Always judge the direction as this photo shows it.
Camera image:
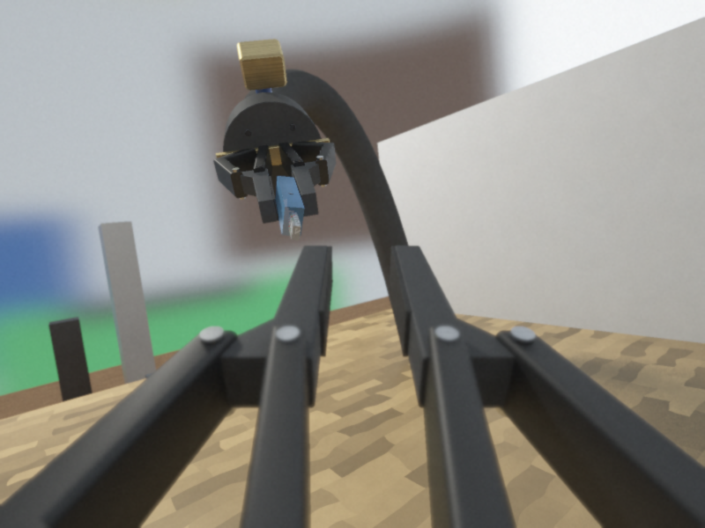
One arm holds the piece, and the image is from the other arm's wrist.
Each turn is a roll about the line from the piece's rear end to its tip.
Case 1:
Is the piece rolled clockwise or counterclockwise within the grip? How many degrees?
Clockwise, 15°
